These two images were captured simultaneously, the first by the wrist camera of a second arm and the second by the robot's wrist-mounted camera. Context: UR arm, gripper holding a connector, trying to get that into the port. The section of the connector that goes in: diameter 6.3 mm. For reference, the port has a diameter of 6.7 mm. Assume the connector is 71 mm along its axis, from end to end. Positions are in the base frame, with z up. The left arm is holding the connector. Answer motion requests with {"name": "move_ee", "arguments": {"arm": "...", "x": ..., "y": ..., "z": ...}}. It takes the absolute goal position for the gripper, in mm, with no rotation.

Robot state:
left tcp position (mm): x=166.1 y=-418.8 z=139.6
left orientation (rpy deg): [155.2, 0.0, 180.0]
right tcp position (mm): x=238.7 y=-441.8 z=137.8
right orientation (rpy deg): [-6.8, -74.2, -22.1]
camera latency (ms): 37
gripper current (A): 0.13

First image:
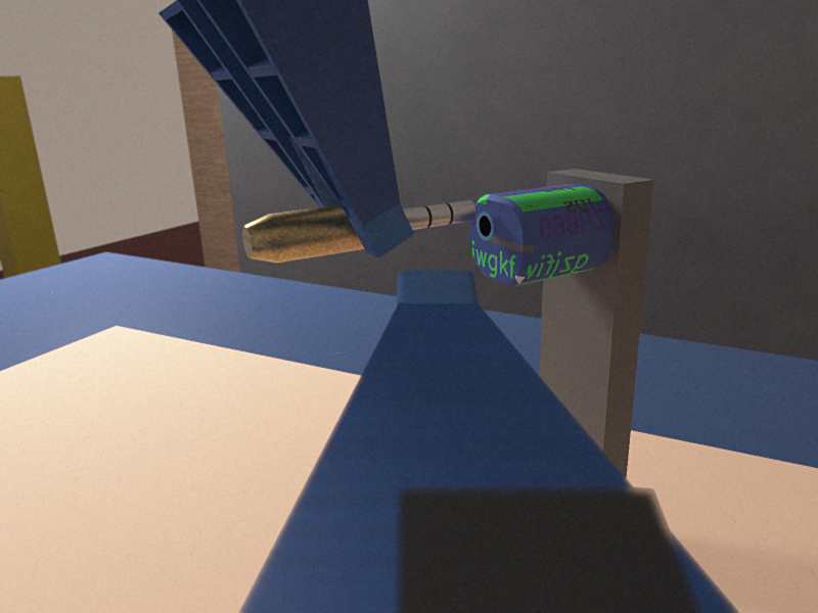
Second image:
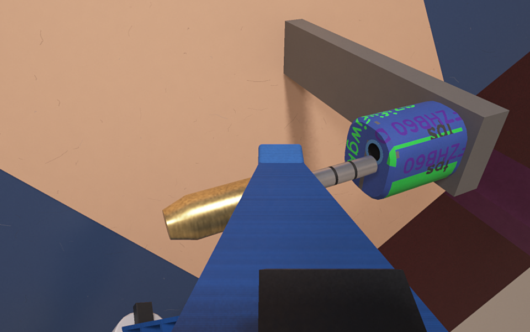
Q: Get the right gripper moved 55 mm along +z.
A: {"name": "move_ee", "arguments": {"arm": "right", "x": 238.7, "y": -441.8, "z": 192.8}}
